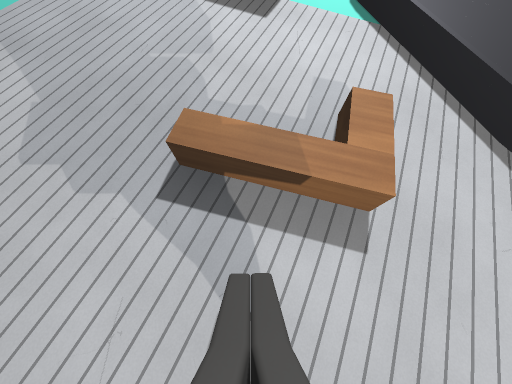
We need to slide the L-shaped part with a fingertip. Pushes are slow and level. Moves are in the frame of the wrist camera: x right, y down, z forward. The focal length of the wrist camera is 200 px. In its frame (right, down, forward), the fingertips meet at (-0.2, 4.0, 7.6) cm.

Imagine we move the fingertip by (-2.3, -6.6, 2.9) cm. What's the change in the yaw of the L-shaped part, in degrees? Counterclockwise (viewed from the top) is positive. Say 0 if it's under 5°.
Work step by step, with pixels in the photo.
The push goes from (250, 296) to (207, 142).
In the photo, it goes mostly up.
The center of mass is at (302, 151).
The push's line passes left of the center of mass.
Pushing up, left of the center of mass, turns it clockwise.
Answer: -19

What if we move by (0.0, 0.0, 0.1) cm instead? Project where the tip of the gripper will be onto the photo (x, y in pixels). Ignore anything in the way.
(250, 295)
